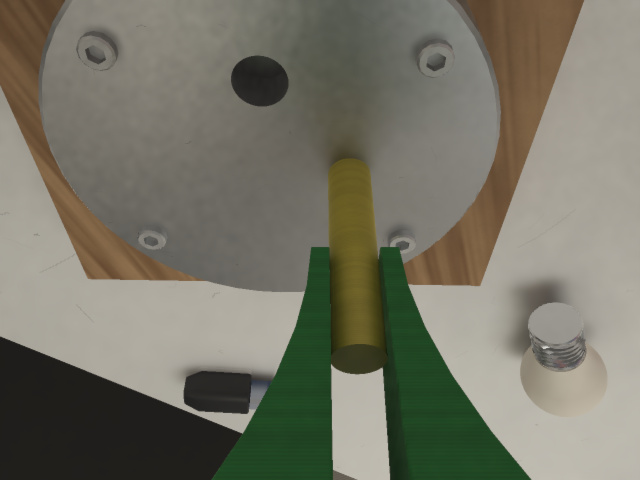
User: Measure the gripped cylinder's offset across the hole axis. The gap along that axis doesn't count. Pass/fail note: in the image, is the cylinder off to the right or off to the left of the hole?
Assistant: Off to the right
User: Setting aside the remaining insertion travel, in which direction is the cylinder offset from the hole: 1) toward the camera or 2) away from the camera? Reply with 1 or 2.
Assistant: 2
